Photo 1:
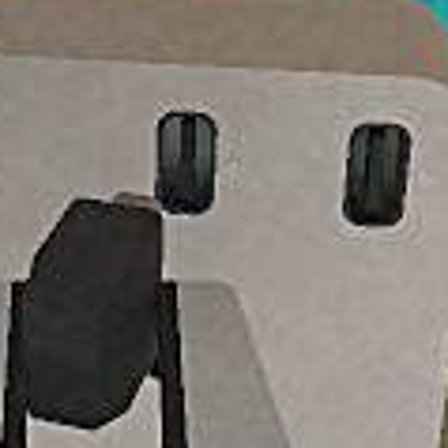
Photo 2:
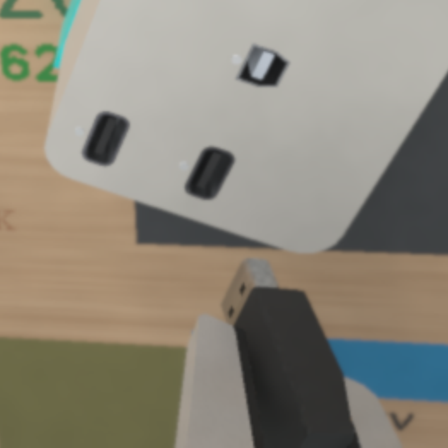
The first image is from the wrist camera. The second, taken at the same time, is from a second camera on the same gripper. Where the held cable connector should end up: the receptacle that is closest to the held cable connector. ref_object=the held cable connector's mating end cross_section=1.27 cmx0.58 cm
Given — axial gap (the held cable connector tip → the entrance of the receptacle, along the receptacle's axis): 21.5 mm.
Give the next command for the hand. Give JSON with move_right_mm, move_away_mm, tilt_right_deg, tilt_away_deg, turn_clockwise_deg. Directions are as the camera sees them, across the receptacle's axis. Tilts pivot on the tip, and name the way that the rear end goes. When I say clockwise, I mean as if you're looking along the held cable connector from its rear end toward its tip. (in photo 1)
{"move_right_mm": 4.1, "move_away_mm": -0.2, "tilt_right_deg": 12, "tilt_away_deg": -5, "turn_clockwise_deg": 1}
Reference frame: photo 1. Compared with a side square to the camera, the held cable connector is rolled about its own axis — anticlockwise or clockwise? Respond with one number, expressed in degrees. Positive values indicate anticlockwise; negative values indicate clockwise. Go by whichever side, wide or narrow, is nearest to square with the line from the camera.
25.9
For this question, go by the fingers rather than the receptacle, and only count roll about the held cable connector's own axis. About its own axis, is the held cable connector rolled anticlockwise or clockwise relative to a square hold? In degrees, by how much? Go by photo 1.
Anticlockwise, 0.9°
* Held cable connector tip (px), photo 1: (137, 241)
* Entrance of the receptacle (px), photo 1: (185, 164)
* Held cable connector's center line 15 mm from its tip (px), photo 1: (93, 314)
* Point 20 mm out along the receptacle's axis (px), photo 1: (175, 239)
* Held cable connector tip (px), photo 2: (244, 283)
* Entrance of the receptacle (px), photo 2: (209, 173)
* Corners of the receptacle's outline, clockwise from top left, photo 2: (207, 146), (234, 155), (211, 199), (185, 190)
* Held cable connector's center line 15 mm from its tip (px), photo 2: (281, 382)
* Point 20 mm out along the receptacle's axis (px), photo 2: (222, 266)
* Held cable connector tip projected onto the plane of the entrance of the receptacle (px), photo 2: (226, 180)
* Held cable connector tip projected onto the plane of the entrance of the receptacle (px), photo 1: (153, 160)
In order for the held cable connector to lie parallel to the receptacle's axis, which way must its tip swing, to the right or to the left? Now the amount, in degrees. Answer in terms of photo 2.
Right, 12.3°
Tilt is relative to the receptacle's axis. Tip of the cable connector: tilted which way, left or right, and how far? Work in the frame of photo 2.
12.3° to the left
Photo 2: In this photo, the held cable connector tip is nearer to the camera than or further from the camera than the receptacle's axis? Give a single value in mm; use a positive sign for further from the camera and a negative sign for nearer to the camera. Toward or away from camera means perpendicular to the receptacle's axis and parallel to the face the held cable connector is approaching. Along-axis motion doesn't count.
2.2
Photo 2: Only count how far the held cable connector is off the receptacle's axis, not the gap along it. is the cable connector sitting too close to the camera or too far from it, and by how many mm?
too far from the camera, 2.2 mm
